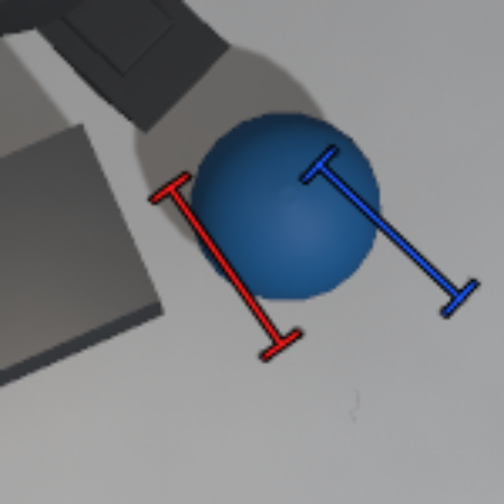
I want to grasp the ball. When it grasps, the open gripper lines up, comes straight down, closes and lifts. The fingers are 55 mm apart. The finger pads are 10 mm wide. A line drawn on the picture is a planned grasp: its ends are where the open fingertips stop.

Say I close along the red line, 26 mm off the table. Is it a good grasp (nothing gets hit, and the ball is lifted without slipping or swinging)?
No
